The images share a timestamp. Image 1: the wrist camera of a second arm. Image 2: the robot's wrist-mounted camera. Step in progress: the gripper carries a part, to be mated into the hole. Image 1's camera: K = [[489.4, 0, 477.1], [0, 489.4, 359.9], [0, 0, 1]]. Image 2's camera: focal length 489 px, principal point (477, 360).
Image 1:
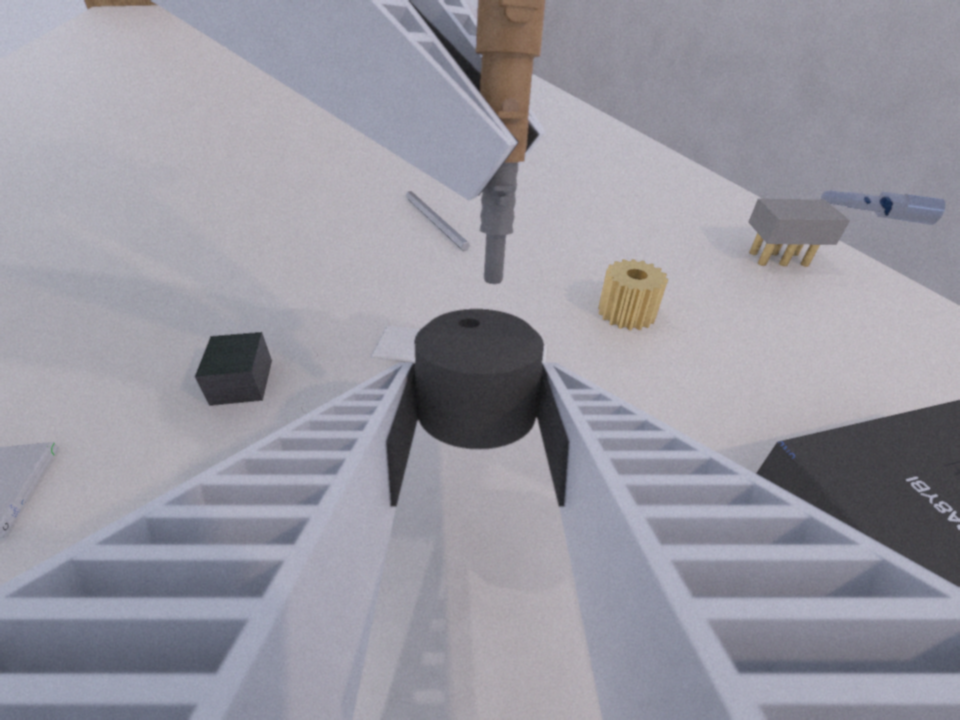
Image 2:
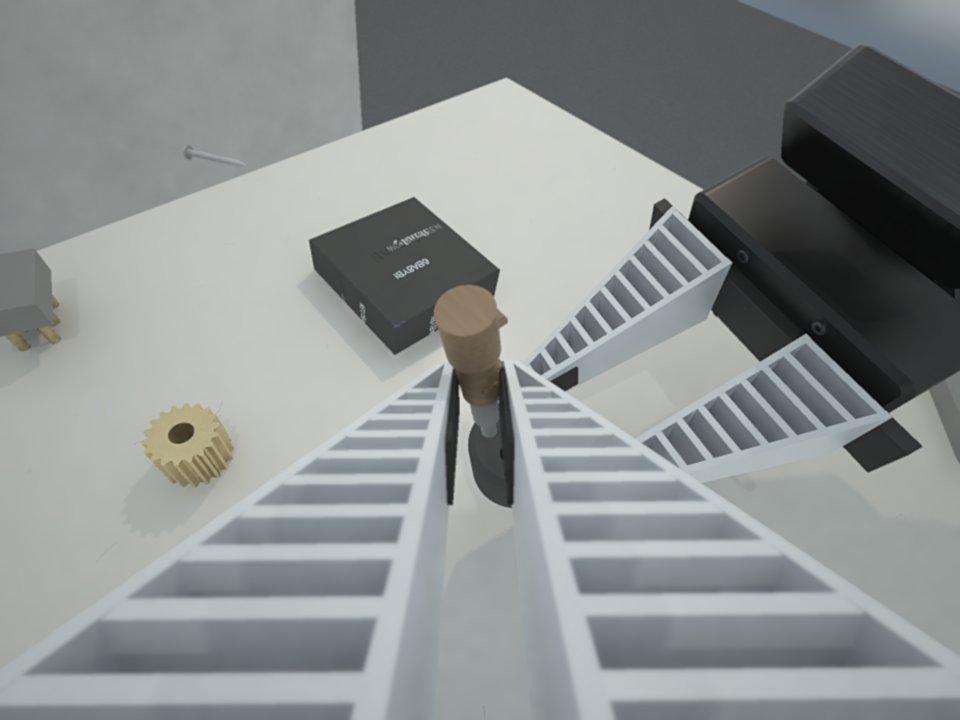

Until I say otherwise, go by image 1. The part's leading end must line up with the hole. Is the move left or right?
Left
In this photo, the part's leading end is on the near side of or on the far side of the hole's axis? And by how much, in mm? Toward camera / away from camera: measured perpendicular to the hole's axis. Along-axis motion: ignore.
3.4 mm to the far side
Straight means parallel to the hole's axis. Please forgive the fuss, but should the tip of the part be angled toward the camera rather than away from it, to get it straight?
No
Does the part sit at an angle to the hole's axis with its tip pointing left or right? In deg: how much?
1° left
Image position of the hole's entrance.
(469, 323)
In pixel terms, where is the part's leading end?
(493, 281)
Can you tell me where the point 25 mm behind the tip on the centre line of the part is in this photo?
(500, 170)
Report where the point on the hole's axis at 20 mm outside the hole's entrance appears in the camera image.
(471, 242)
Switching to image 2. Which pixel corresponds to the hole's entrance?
(507, 453)
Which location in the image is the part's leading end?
(489, 431)
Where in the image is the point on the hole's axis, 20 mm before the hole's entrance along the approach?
(507, 427)
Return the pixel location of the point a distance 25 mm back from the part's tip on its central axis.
(482, 393)
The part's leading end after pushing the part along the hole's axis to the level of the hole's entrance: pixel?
(490, 443)
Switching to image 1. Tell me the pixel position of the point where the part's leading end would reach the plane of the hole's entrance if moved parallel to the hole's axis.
(491, 318)
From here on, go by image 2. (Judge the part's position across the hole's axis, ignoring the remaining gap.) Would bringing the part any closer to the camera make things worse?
No
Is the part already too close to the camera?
No
